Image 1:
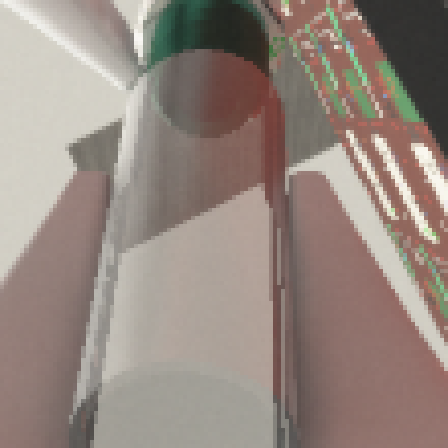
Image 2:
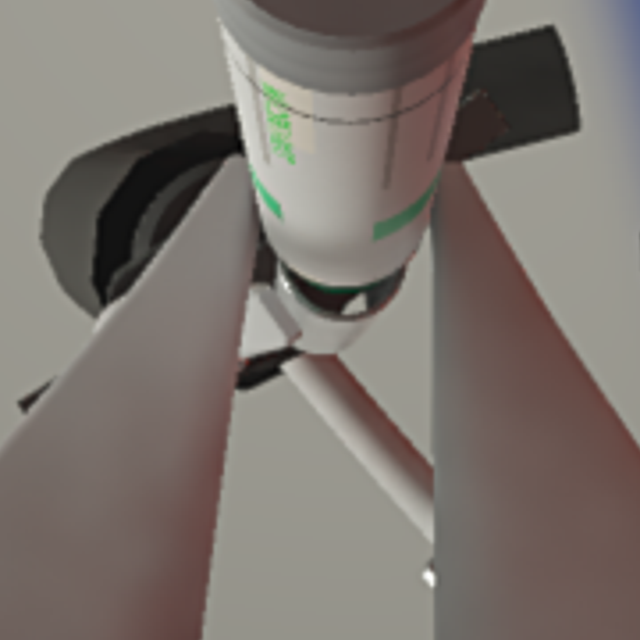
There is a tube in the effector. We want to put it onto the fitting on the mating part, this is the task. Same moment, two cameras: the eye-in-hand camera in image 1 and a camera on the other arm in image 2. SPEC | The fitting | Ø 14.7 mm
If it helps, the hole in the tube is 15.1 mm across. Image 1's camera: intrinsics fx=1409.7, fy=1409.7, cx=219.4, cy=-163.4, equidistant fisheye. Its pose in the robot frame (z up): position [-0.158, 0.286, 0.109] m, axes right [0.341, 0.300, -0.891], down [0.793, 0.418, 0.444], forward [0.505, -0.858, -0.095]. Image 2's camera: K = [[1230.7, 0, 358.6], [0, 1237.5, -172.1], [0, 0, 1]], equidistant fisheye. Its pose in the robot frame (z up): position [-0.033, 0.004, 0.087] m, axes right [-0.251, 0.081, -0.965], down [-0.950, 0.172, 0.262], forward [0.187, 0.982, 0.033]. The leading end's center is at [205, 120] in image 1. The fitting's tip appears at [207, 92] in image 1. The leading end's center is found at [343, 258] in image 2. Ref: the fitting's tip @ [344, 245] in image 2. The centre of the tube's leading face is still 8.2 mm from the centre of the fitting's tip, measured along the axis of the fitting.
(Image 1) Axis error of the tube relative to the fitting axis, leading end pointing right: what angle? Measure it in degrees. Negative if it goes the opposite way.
0
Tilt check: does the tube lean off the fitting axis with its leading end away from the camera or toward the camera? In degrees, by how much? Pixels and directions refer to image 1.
Toward, 6°
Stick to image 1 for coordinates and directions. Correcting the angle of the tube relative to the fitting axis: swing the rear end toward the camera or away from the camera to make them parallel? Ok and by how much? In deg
Toward, 6°
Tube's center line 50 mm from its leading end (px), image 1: [186, 410]
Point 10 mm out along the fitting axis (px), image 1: [205, 125]
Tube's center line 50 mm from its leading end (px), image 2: [324, 303]
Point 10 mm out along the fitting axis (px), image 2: [343, 262]
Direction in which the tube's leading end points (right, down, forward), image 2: [0.08, -0.48, -0.87]
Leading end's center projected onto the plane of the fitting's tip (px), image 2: [343, 244]
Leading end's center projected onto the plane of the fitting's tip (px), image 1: [207, 93]
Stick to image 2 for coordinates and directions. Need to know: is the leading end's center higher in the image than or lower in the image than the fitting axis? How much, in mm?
Higher, 0.1 mm
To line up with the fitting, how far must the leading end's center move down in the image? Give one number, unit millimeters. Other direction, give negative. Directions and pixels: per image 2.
0.1
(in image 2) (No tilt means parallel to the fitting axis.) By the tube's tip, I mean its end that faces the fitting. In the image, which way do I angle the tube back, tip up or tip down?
Tip up
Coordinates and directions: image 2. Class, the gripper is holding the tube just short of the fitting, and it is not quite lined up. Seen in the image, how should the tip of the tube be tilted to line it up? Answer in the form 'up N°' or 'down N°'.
up 4°
